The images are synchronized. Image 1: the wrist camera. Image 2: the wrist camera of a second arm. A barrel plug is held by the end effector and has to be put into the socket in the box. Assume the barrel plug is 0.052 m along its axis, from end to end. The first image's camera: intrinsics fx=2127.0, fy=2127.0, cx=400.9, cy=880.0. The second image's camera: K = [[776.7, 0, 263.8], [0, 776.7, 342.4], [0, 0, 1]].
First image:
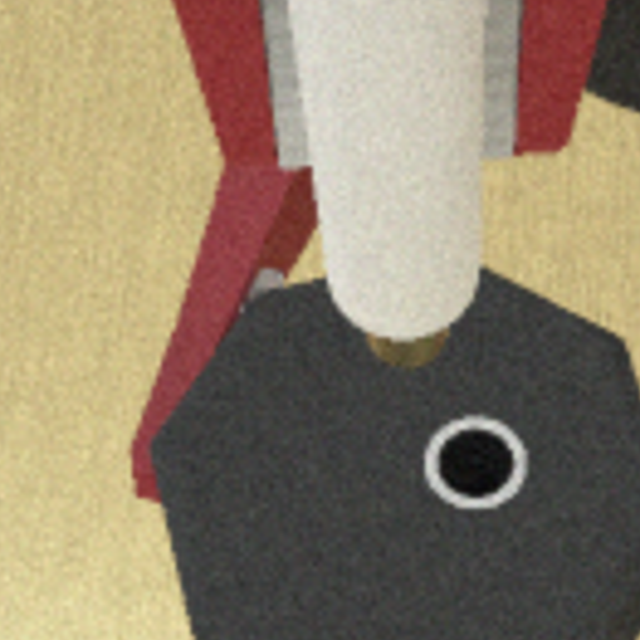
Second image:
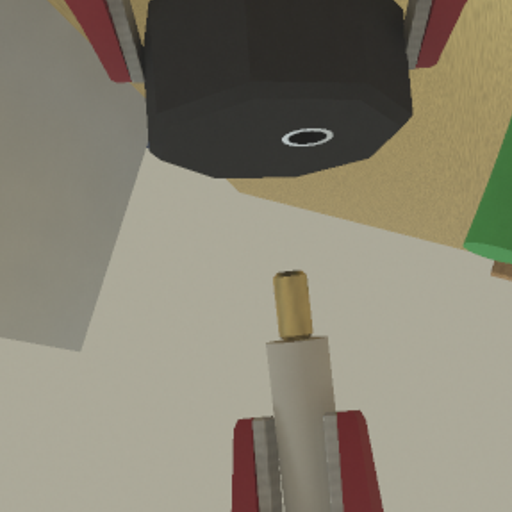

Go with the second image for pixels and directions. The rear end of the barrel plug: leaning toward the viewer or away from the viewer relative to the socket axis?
Away
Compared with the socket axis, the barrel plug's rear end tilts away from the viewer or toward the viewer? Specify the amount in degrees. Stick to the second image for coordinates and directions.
Away, 8 deg
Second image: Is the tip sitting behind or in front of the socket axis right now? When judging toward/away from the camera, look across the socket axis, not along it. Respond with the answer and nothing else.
Behind
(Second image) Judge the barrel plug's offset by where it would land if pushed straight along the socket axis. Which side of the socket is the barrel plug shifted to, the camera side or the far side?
The far side, 2.4 mm.
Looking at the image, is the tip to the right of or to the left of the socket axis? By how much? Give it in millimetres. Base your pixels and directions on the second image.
Left, 4.6 mm
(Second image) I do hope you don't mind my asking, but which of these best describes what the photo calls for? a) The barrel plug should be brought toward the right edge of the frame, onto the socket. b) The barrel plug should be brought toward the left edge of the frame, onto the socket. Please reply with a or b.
a
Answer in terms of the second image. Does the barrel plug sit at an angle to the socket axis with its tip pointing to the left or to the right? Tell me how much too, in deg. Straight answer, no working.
Left, 2 deg
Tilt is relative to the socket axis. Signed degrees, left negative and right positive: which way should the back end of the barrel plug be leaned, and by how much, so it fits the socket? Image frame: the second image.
-2°
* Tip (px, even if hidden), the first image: (407, 335)
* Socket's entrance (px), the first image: (475, 463)
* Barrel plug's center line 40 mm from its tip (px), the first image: (387, 18)
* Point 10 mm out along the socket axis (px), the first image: (477, 399)
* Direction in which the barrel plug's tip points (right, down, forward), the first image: [0.03, 0.16, 0.99]
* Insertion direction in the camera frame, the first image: [0.02, 0.29, 0.96]
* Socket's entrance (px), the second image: (307, 137)
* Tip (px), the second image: (289, 271)
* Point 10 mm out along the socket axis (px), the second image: (312, 199)
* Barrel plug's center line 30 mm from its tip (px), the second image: (309, 456)
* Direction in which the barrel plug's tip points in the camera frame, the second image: [-0.11, -0.99, -0.06]
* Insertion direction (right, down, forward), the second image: [-0.08, -0.99, 0.08]
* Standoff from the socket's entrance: 20.7 mm
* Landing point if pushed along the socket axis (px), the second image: (279, 145)
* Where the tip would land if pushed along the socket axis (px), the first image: (411, 475)
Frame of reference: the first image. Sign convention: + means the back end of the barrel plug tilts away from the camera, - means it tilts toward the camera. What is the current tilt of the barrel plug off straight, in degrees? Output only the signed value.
-8
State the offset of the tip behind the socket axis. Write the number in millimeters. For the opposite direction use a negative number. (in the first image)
-1.1
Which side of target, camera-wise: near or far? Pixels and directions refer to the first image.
Near.
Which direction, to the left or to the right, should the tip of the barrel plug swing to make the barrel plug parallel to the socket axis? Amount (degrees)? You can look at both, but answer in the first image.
Left, 1 deg
